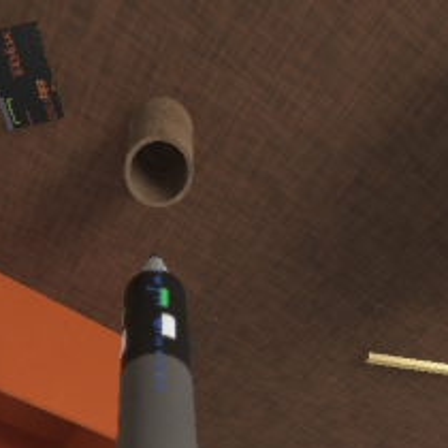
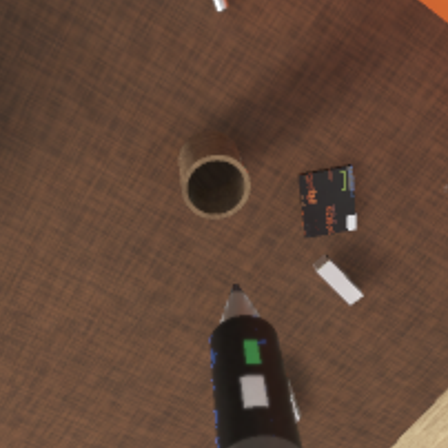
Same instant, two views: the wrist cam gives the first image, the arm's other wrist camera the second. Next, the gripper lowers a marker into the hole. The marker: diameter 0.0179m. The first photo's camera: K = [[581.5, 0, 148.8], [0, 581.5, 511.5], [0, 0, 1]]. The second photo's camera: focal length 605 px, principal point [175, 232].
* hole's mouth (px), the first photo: [159, 172]
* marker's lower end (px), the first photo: [154, 255]
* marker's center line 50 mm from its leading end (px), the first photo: [155, 349]
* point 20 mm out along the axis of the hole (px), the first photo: [157, 199]
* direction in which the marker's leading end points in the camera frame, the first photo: [0.00, -0.77, 0.63]
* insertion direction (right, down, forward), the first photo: [0.03, -0.82, 0.57]
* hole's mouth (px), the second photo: [216, 187]
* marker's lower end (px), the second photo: [235, 285]
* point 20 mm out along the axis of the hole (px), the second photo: [221, 207]
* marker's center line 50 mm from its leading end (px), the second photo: [254, 413]
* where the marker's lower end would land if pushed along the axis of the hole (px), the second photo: [215, 202]
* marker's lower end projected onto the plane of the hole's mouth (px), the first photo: [159, 156]
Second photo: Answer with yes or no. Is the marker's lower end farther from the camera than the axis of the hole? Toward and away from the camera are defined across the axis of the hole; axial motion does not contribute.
yes
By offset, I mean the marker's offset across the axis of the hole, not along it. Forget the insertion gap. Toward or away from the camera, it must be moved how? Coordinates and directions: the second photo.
Toward the camera
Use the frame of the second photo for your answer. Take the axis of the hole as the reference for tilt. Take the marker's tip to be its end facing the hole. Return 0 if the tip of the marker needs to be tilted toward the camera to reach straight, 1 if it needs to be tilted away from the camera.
1
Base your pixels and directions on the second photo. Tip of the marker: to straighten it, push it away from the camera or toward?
Away
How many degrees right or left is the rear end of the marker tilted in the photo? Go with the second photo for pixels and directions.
3° left.
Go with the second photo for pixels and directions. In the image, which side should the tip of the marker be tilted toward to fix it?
Left
